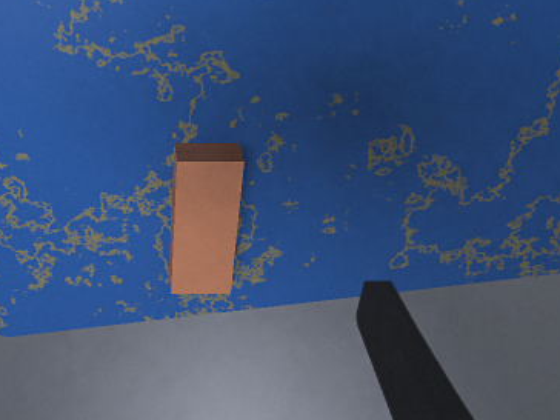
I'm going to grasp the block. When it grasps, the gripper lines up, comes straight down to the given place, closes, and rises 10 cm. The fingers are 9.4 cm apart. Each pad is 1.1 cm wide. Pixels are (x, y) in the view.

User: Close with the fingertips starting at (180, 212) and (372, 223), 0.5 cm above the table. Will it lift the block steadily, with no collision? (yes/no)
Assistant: no
